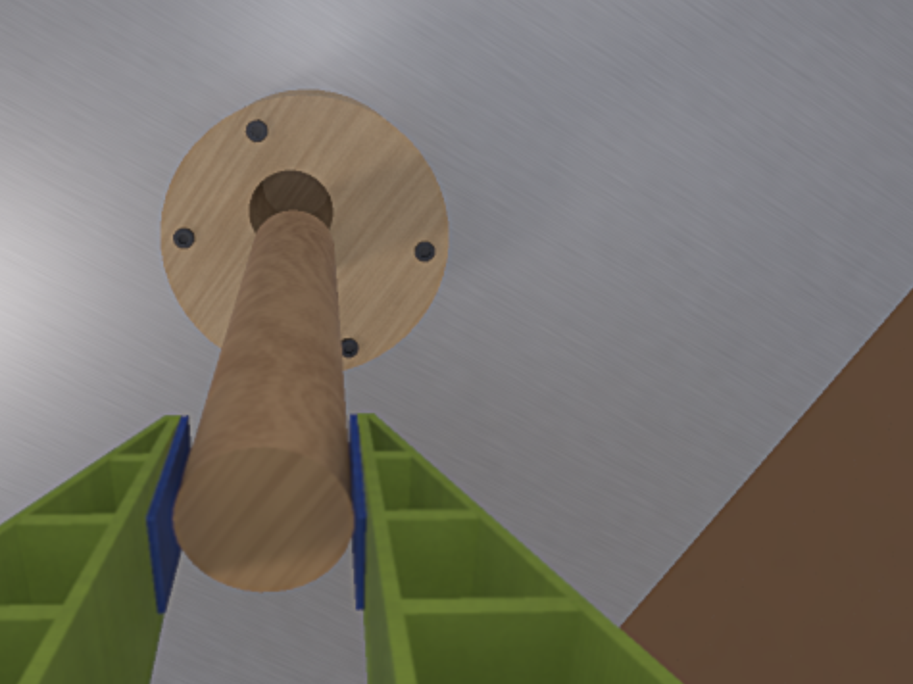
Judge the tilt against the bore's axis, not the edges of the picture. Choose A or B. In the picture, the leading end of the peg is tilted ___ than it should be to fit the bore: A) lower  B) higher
B
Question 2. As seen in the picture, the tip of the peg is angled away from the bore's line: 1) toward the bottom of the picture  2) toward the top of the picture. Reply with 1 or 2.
2
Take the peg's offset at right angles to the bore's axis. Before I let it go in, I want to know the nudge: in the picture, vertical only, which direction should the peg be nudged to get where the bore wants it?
Up
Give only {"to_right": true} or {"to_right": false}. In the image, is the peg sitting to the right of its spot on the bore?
{"to_right": true}
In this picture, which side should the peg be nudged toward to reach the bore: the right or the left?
It should be nudged toward the left.
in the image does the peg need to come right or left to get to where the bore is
left
